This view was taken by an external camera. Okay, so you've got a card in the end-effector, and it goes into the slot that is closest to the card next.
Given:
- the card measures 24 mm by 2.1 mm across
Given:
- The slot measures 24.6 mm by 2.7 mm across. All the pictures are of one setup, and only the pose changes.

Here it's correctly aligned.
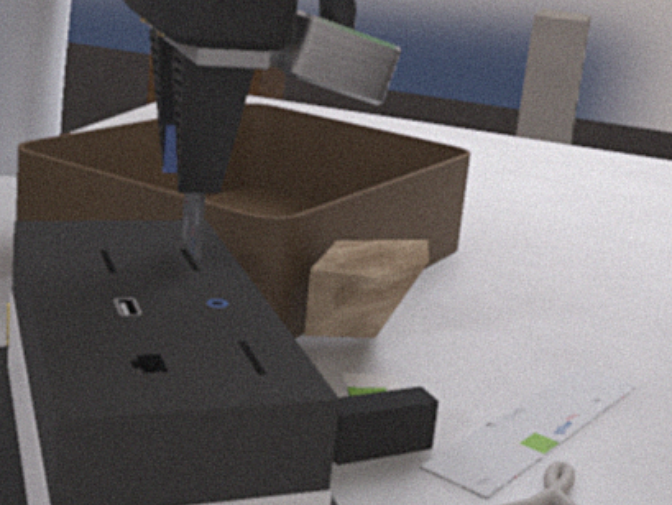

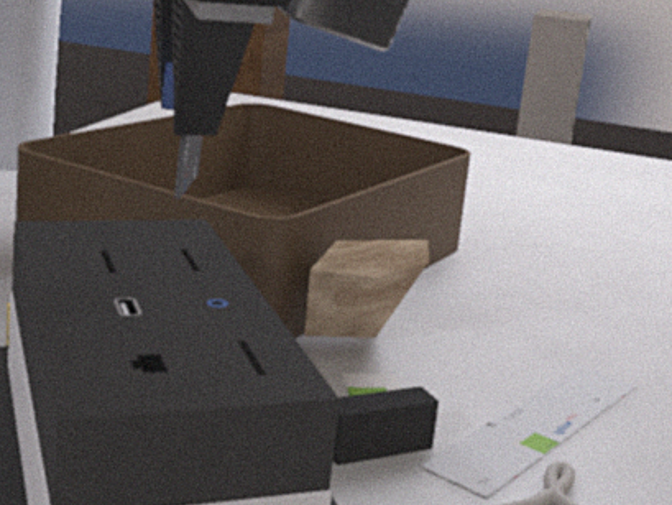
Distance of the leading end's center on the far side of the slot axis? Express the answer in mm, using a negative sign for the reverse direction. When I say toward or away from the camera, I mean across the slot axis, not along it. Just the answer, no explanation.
1.4
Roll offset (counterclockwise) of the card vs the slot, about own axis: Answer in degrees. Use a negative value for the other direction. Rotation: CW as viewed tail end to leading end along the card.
-27
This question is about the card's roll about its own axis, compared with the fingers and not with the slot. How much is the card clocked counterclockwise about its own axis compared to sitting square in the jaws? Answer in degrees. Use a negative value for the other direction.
-27
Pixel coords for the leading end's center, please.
(186, 185)
